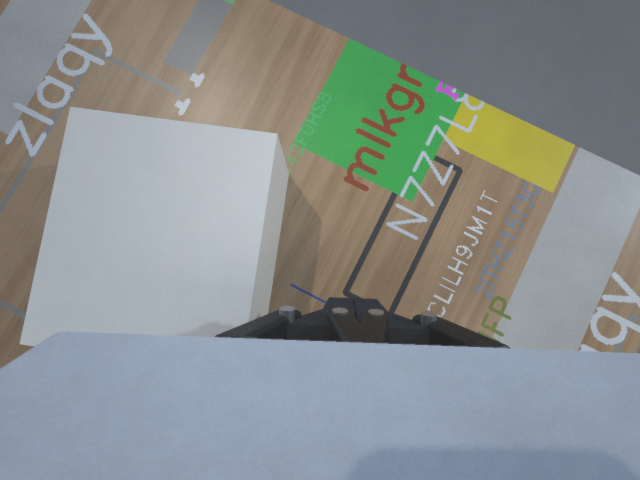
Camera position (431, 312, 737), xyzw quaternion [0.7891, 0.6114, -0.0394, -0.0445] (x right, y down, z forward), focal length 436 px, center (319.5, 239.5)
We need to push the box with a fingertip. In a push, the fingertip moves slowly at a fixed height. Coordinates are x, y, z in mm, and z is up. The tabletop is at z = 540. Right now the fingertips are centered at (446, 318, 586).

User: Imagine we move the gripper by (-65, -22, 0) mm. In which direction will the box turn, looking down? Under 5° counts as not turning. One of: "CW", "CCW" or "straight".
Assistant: CCW

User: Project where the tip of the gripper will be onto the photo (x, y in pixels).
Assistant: (245, 166)

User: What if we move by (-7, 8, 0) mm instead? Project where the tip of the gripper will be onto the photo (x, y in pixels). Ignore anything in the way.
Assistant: (368, 304)
